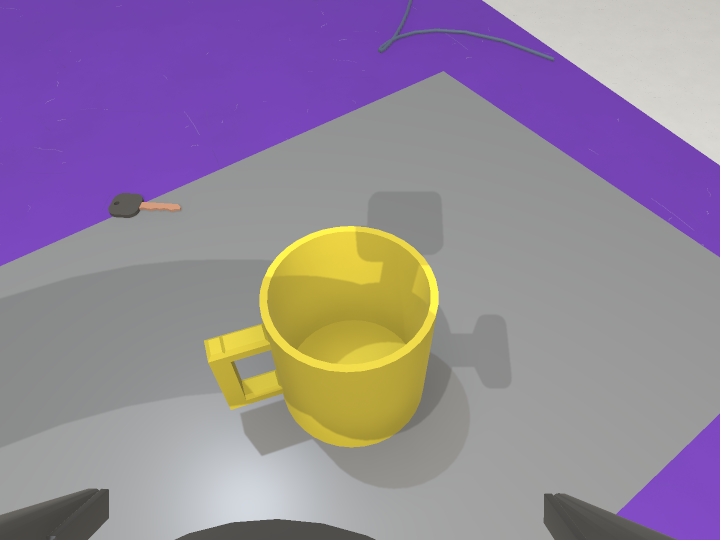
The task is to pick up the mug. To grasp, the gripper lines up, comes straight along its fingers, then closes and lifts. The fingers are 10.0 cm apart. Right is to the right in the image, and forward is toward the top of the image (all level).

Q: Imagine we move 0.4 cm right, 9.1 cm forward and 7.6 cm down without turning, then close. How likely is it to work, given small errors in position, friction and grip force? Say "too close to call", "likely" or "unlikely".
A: too close to call

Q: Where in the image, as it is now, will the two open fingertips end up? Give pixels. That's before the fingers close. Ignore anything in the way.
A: (241, 336) and (465, 337)

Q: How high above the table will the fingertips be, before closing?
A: 7.5 cm

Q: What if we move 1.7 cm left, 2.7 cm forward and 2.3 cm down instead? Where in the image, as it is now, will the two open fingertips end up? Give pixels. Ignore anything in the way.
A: (109, 429) and (447, 432)

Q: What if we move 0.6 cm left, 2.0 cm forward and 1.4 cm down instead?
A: (129, 442) and (494, 445)

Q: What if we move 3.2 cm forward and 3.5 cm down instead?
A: (179, 427) and (493, 430)

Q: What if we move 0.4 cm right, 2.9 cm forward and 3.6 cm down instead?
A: (190, 437) and (506, 440)
